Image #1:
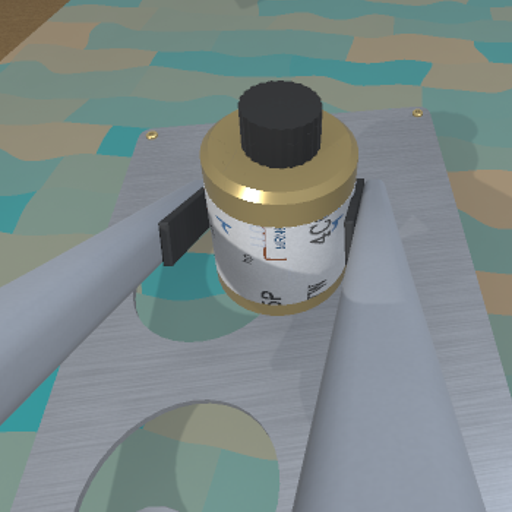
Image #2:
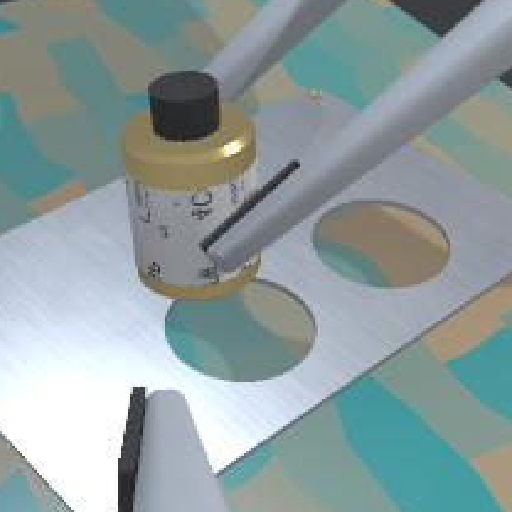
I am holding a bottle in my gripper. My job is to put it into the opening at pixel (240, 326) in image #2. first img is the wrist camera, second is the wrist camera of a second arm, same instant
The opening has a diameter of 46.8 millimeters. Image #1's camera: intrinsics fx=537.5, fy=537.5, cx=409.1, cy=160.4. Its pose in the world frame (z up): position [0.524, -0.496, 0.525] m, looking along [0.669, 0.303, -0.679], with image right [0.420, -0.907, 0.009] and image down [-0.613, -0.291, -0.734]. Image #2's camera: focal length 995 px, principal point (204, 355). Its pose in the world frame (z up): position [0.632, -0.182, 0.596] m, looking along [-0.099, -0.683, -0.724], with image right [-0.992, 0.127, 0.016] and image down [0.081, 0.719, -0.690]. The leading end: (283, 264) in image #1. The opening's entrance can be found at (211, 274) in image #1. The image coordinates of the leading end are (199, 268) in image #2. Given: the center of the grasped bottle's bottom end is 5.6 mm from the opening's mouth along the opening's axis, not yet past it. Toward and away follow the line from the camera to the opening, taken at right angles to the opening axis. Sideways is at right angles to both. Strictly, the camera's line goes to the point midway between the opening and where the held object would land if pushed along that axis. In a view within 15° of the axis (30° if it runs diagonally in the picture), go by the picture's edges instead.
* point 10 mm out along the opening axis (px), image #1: (203, 255)
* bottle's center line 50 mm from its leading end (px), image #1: (281, 142)
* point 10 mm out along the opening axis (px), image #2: (241, 302)
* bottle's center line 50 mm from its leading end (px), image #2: (186, 125)
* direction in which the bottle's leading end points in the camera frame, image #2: [0.07, 0.76, 0.64]
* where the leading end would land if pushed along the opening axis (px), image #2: (199, 281)
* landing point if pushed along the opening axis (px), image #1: (286, 274)
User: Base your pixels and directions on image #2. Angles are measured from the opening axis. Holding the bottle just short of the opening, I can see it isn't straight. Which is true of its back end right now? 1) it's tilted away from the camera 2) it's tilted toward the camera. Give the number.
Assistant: 1
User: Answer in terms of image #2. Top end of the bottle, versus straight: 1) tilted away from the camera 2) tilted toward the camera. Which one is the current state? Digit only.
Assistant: 1
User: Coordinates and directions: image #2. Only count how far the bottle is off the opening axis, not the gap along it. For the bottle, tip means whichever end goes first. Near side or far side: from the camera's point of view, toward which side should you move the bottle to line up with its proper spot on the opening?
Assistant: Near side
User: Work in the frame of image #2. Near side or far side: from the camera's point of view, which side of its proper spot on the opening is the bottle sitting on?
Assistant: Far side
